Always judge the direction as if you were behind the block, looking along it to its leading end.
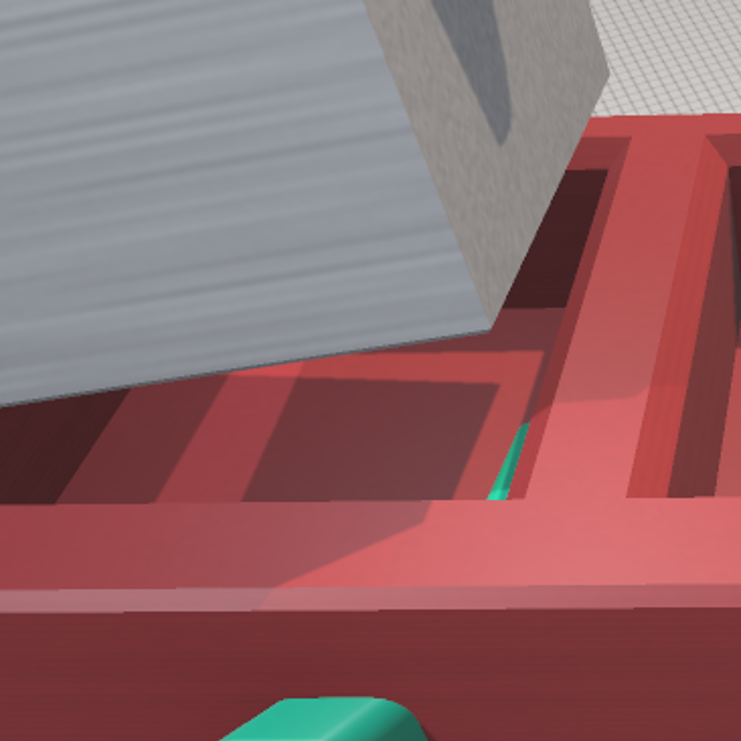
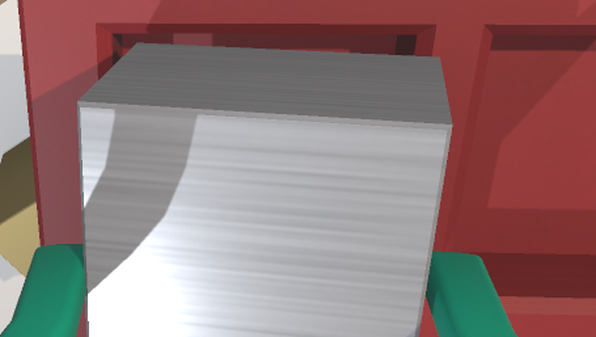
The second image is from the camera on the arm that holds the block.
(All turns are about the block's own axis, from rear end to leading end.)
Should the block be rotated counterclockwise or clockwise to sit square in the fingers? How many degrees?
0°
